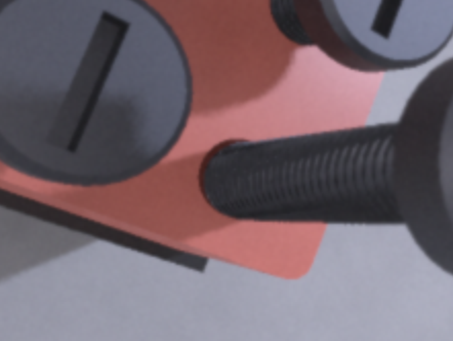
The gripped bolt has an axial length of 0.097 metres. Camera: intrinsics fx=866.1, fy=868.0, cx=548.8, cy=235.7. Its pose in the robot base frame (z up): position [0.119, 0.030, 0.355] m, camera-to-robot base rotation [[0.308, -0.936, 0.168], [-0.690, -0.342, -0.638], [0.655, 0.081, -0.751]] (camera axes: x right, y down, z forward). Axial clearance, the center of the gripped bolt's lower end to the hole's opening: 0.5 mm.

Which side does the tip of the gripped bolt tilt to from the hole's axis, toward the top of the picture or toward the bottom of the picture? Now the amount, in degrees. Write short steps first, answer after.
Tip at (240, 182)
50 mm back along its center line: (360, 175)
If it were straight, that would be at (360, 192)
The difference has a component of 16.9 px toward the top of the picture
At about 6.2 px/mm, that's 16.9 / 6.2 = 2.7 mm
Its back end leans asin(2.7 / 50) = 3° that way, so its tip points toward the bottom of the picture
Final answer: down, 3°

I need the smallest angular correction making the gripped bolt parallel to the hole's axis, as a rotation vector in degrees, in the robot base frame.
[1, -3, 0]

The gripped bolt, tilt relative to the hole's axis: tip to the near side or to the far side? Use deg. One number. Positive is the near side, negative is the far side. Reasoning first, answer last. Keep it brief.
If it were straight, the gripped bolt would be seen about 21° from end-on
It's seen about 21° from end-on
Its back end leans 21 - 21 = 0°
Final answer: 0

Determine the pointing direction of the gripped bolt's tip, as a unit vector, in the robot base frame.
[-0.05, -0.02, -1.00]

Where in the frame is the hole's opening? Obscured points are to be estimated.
(238, 178)

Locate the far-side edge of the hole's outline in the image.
(276, 181)

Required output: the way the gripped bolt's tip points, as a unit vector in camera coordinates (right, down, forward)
[-0.66, -0.03, 0.75]

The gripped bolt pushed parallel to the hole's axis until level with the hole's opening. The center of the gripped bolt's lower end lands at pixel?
(239, 182)

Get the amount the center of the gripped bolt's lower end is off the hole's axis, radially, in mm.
0.8 mm
